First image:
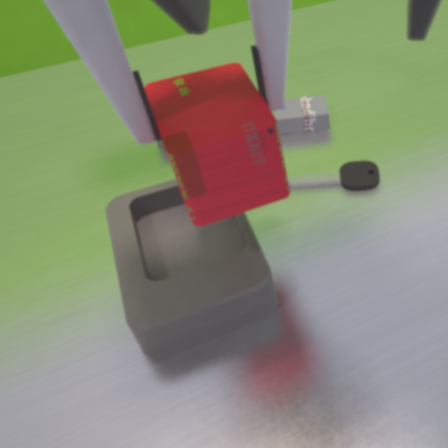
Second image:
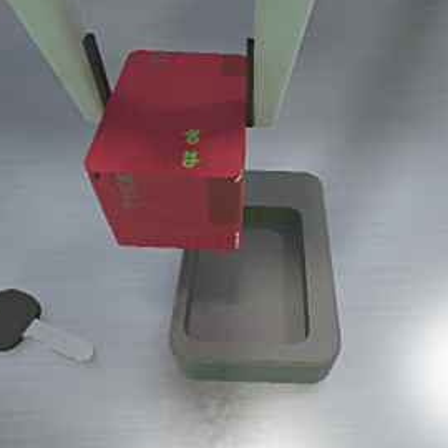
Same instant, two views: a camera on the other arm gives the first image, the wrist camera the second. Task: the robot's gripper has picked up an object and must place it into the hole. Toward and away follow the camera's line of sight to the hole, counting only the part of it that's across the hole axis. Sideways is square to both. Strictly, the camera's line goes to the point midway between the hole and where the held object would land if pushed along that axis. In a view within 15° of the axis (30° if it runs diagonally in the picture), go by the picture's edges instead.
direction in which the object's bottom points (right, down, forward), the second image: [-0.03, 0.66, 0.75]
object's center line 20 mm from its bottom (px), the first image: (216, 136)

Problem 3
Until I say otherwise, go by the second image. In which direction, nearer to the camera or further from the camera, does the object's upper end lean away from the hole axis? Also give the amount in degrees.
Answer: 1.2° nearer

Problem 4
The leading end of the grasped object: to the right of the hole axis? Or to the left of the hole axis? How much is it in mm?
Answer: 21 mm left

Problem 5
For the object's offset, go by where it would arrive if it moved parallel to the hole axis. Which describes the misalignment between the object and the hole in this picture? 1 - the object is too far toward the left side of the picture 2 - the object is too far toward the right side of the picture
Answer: 1
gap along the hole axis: 34 mm
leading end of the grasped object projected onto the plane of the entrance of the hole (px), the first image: (241, 227)
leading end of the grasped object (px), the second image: (188, 181)
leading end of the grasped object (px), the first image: (227, 173)
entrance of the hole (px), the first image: (185, 223)
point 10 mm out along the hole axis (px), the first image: (180, 208)

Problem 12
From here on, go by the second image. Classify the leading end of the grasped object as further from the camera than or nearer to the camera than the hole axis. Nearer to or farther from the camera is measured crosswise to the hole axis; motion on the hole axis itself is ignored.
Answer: further

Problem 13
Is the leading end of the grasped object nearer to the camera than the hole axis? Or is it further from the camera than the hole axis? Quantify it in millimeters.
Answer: 18 mm further
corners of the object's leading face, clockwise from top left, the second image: (147, 127), (246, 131), (240, 251), (112, 245)
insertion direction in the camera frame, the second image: [-0.02, 0.67, 0.74]
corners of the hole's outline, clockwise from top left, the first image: (127, 199), (217, 173), (250, 249), (147, 284)
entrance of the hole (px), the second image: (248, 265)
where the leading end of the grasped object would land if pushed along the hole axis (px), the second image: (196, 233)

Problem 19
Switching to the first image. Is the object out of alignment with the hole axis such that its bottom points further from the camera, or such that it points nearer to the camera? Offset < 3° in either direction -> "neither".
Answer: neither
